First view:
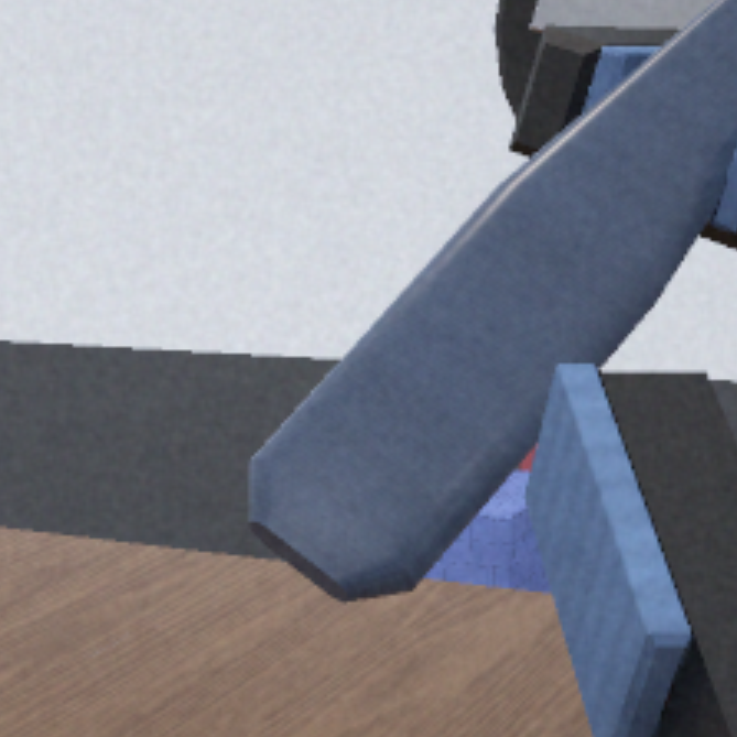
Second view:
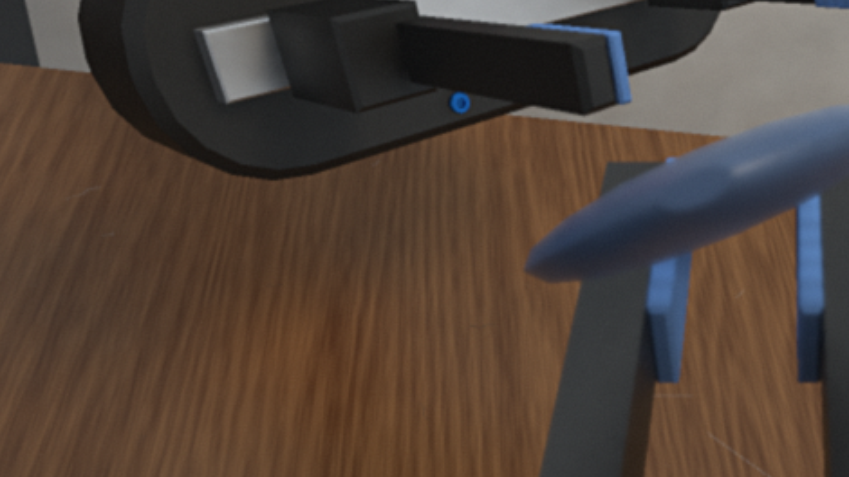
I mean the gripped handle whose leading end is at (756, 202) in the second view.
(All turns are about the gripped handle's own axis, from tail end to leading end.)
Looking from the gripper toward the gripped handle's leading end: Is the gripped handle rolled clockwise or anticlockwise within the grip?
anticlockwise

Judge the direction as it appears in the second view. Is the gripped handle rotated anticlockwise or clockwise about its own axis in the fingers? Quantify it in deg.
23 degrees anticlockwise

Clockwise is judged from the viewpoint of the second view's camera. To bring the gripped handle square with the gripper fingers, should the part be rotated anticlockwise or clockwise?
clockwise
